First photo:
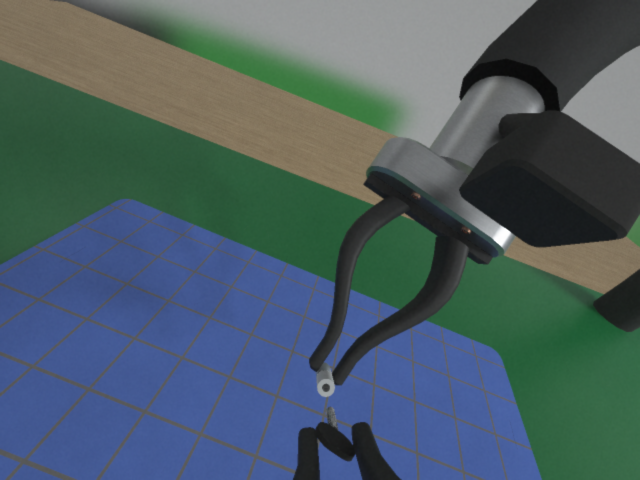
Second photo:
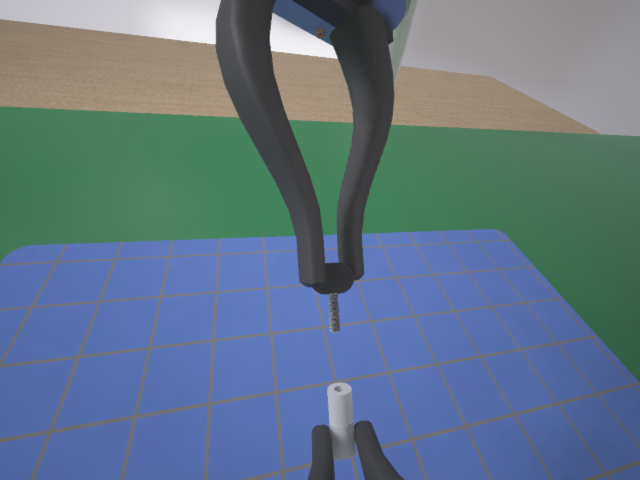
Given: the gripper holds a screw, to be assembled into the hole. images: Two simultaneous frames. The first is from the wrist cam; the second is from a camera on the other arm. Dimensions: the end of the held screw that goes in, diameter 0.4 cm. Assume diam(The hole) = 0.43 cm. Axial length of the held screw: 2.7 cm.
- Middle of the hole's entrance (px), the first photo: (326, 387)
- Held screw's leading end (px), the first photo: (330, 410)
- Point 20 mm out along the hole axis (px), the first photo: (329, 408)
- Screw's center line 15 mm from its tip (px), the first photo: (333, 431)
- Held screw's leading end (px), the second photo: (335, 331)
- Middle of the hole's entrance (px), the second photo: (339, 388)
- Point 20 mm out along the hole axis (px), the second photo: (335, 337)
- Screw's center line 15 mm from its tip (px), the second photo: (332, 292)
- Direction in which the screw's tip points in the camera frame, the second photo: [0.07, 1.00, -0.01]
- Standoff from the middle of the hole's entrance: 22.4 mm
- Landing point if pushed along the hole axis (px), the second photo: (339, 388)
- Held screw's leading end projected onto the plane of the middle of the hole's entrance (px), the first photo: (326, 387)
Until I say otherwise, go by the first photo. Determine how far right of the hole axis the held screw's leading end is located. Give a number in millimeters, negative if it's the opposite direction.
0.0
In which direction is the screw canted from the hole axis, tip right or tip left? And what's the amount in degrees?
0°
